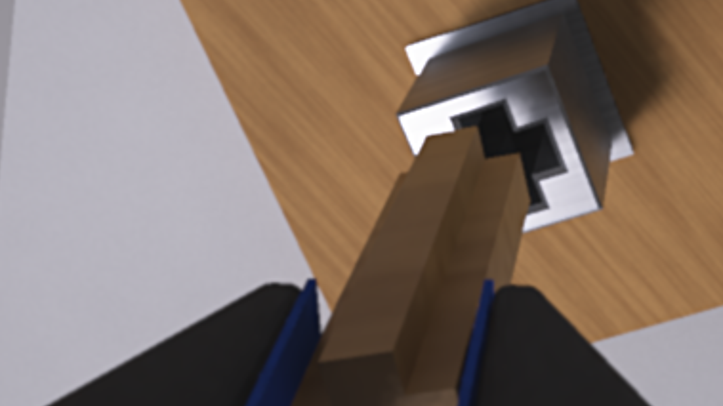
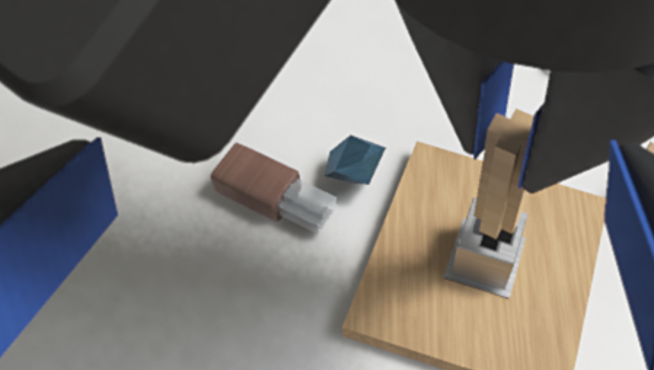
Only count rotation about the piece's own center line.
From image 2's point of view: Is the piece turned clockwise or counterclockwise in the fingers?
Counterclockwise
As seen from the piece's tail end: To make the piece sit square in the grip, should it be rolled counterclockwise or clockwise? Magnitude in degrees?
Clockwise, 11°
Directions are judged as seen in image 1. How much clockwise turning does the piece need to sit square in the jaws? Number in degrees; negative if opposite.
11
